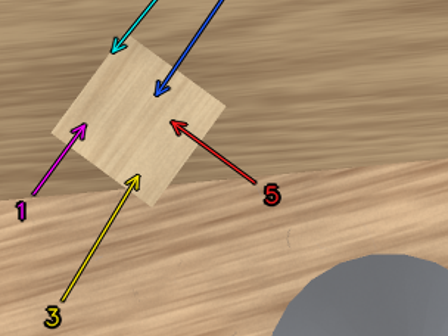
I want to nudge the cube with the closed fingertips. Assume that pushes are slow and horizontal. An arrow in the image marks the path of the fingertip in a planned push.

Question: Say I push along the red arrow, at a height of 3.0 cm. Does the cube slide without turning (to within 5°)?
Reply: No.

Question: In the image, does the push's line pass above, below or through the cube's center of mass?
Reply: Above it

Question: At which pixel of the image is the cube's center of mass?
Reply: (136, 121)

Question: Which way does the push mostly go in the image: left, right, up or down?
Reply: left

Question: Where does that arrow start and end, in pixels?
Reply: From (254, 182) to (172, 122)
